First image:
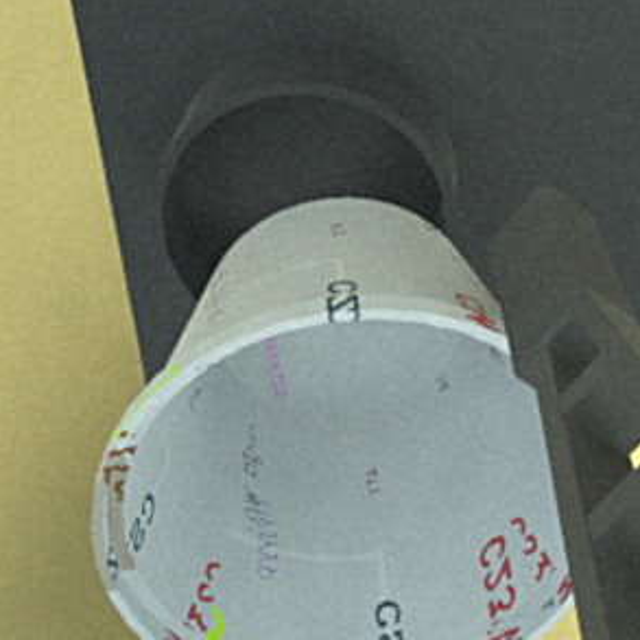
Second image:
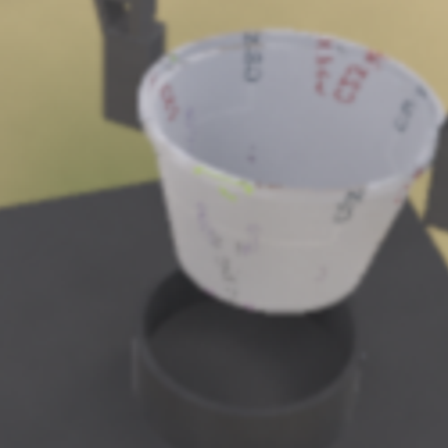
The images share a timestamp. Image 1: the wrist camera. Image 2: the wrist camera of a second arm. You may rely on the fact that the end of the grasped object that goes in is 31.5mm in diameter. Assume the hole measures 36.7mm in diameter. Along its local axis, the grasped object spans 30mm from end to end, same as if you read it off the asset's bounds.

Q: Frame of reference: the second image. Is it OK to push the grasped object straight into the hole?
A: Not yet. Swing the grasped object's tail end 2° to the left and 8° toward the viewer, pivoting on its leading end. Shift the grasped object 2 mm to the left and 6 mm toward the viewer. Then guide it straight in.
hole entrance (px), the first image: [303, 226]
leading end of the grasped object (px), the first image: [340, 312]
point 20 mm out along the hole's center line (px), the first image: [286, 318]
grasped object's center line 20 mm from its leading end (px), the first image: [351, 440]
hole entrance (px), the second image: [248, 326]
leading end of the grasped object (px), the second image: [269, 252]
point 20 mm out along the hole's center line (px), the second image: [255, 247]
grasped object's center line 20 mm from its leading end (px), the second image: [283, 157]
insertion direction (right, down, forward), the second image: [0.07, 0.73, 0.68]
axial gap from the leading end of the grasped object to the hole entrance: 13 mm
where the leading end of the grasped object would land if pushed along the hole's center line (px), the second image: [264, 301]
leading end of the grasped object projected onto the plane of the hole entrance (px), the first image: [346, 255]
